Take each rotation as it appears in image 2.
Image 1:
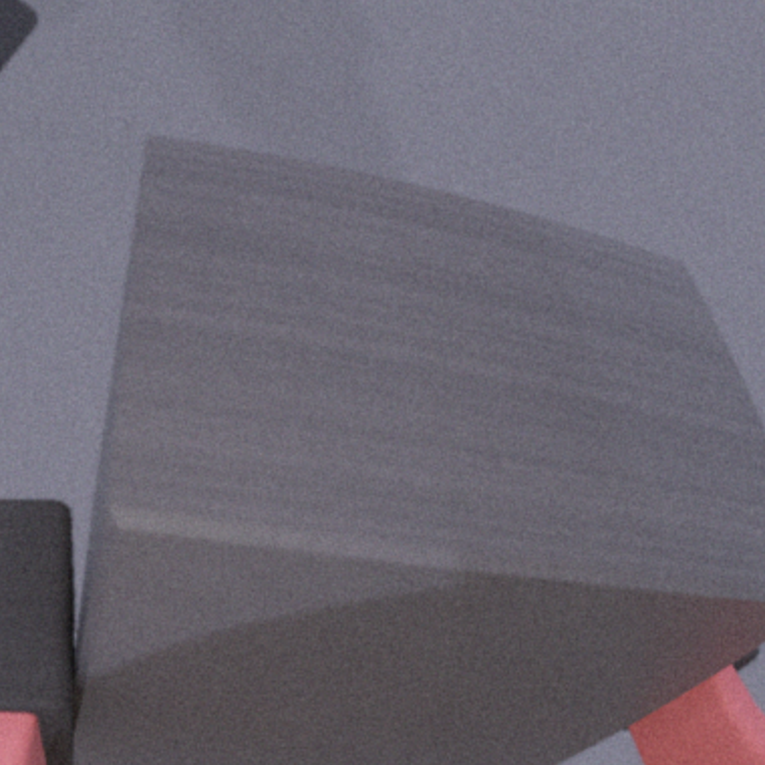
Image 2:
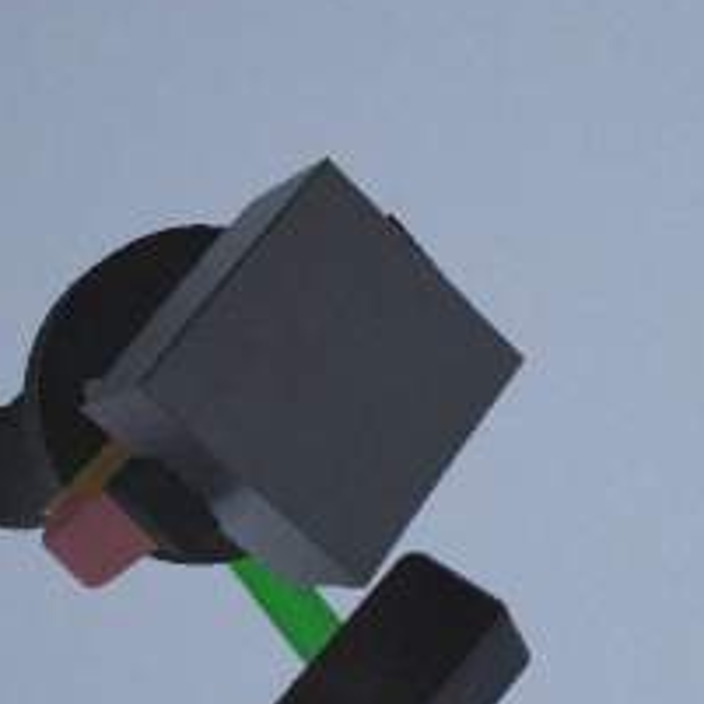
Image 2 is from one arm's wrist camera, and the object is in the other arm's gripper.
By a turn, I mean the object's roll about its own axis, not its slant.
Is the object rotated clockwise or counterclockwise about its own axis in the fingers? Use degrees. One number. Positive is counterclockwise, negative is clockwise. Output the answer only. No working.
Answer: +5
